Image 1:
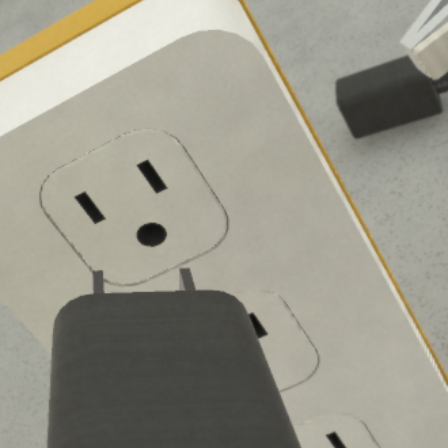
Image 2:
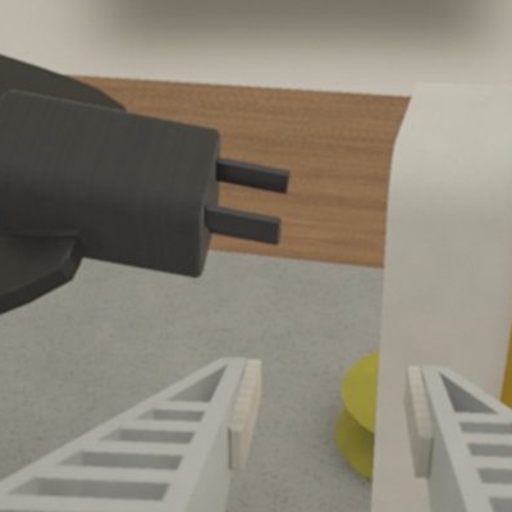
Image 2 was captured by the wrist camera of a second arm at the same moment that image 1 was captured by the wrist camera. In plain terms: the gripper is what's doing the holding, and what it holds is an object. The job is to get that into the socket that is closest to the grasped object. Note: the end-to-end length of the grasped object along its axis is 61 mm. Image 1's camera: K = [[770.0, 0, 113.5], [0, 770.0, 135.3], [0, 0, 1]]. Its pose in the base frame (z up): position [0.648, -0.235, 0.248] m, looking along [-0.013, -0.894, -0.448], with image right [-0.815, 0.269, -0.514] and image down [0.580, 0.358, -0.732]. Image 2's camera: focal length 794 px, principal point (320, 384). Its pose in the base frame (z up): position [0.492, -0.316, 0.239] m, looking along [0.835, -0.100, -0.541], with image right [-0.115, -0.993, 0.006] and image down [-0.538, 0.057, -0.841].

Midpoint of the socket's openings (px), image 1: (135, 212)
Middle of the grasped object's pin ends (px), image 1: (140, 317)
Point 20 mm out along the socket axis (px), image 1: (140, 289)
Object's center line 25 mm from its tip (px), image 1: (157, 430)
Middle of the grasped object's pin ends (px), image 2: (282, 220)
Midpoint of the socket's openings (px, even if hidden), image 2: (400, 229)
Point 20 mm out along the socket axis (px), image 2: (309, 223)
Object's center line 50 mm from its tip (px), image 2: (56, 178)
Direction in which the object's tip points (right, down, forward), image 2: [0.98, 0.17, 0.06]
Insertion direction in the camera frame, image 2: [0.98, 0.10, -0.15]
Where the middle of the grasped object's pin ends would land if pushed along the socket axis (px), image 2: (400, 229)
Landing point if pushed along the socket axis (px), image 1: (133, 213)

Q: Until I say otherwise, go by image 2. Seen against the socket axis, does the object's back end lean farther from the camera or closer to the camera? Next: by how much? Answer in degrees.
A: Closer, 10.9°

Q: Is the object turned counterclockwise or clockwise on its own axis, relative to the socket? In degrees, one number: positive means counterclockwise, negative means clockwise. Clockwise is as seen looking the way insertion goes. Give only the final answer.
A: -30.8

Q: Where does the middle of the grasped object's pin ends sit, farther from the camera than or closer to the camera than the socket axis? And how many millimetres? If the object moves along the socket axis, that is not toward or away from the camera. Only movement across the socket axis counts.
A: Farther, 0.3 mm

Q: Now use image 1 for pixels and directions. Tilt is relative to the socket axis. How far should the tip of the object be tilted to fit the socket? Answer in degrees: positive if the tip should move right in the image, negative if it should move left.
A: +2.5°

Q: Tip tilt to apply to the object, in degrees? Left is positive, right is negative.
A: -2.5°
